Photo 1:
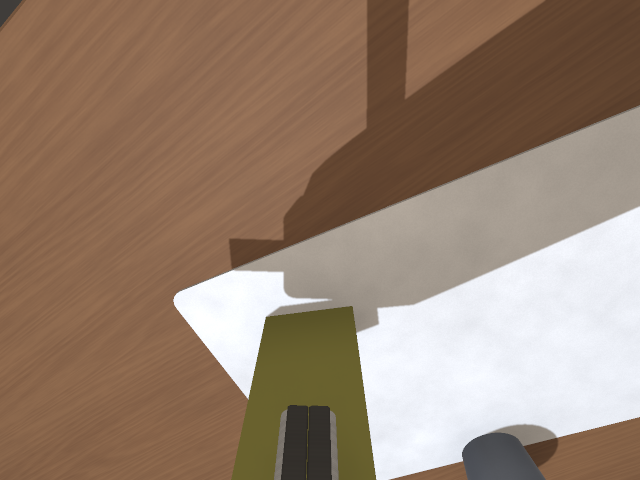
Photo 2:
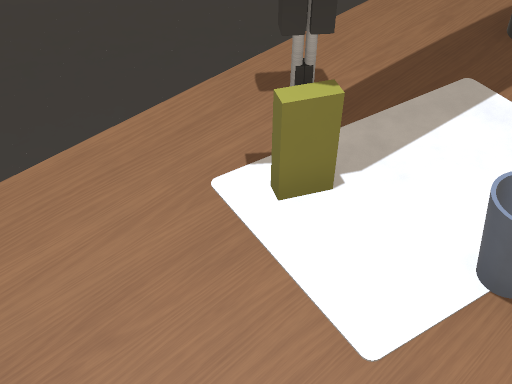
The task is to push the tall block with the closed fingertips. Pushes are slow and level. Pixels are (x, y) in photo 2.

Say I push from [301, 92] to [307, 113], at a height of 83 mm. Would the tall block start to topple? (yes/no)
yes

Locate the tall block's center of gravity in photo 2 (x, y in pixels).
[305, 142]
